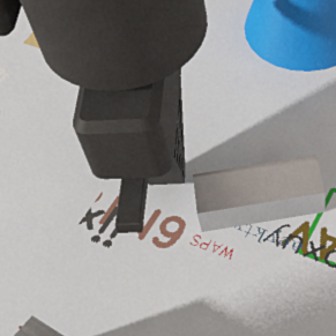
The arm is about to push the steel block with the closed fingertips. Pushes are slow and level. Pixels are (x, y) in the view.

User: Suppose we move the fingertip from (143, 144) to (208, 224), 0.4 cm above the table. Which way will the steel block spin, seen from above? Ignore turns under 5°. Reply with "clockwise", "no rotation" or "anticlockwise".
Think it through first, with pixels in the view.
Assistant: In the view, it goes mostly down.
The center of mass is at (259, 193).
The push's line passes left of the center of mass.
Pushing down, left of the center of mass, turns it counterclockwise.
Answer: anticlockwise
